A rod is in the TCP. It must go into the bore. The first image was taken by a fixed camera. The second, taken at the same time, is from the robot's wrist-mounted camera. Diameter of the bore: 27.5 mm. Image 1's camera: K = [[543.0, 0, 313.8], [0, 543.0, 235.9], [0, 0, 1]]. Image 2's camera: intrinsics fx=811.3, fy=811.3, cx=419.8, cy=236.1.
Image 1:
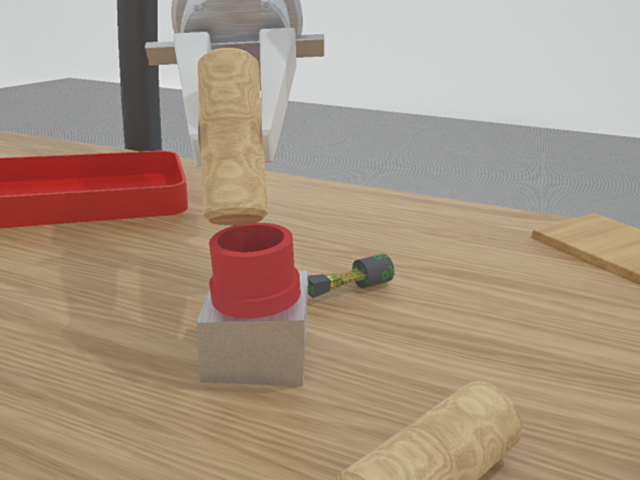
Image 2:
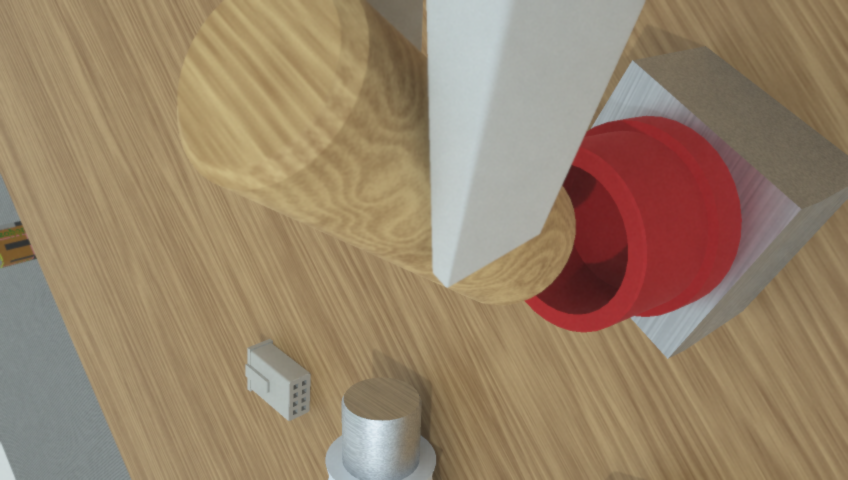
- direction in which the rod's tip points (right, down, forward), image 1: [0.08, 0.98, -0.17]
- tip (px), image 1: (236, 219)
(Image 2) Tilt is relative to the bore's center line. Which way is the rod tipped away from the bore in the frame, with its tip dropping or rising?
dropping
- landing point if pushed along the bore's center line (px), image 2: (542, 226)
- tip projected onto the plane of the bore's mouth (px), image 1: (238, 239)
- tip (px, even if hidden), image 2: (508, 235)
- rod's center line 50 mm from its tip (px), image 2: (352, 131)
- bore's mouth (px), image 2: (563, 239)
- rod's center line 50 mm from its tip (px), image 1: (230, 102)
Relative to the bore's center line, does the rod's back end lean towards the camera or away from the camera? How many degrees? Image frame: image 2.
towards, 27 degrees
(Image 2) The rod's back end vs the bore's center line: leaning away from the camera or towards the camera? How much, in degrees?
towards, 27 degrees
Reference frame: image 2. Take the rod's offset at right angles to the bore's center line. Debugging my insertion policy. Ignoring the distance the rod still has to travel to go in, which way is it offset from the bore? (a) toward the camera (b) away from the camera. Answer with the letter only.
b
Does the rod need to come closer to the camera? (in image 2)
Yes.
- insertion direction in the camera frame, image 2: [0.76, -0.20, 0.62]
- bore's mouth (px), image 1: (251, 237)
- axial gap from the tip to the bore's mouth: 8.7 mm
